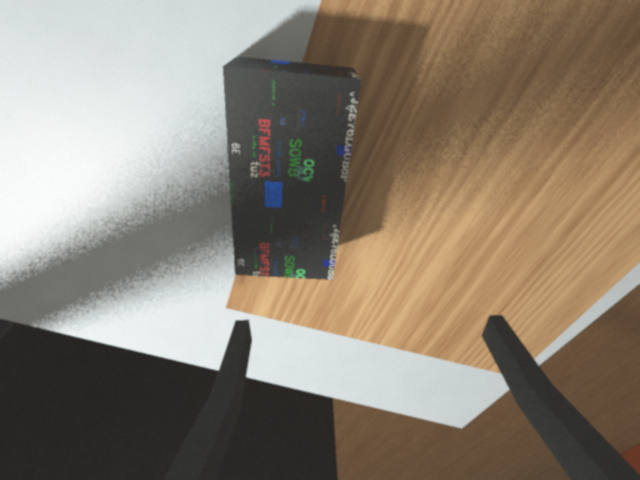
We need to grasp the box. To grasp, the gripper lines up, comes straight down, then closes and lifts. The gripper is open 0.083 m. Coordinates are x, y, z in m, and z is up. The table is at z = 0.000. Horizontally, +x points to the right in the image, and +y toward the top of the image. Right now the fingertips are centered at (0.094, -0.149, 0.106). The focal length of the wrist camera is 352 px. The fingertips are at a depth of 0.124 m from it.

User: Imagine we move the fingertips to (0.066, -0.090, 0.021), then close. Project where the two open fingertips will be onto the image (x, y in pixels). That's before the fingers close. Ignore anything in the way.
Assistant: (201, 100) and (381, 99)

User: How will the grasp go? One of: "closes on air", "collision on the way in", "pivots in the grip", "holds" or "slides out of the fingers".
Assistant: holds

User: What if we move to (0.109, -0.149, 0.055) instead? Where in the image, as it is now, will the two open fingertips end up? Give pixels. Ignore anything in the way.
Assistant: (296, 245) and (469, 243)

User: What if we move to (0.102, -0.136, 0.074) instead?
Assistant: (277, 246) and (478, 243)

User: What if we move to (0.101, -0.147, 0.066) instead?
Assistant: (278, 257) and (464, 254)

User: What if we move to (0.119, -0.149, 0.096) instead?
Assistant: (320, 307) and (537, 303)

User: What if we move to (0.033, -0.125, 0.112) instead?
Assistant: (32, 293) and (312, 288)

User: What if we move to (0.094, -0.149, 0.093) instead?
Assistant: (255, 303) and (470, 300)

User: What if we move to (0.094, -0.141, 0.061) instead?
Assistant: (262, 240) and (447, 237)

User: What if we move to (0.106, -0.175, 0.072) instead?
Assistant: (291, 311) and (464, 308)
